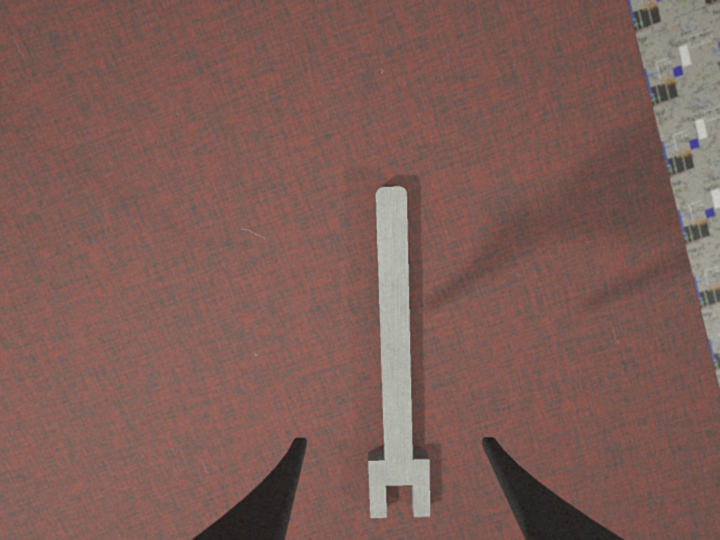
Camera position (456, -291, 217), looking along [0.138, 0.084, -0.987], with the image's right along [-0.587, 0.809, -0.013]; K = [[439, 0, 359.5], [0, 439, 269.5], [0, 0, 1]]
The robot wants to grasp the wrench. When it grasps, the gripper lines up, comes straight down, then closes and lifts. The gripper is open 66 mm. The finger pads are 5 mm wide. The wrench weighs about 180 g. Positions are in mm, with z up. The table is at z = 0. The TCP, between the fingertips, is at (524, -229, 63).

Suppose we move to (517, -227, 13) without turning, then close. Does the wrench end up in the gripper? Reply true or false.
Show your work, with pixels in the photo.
Open fingertips: (331, 379) and (466, 378)
Their height above the table: 13 mm
Way in: clear.
Between the pads: nothing. They close 5 mm short of it.
Answer: false
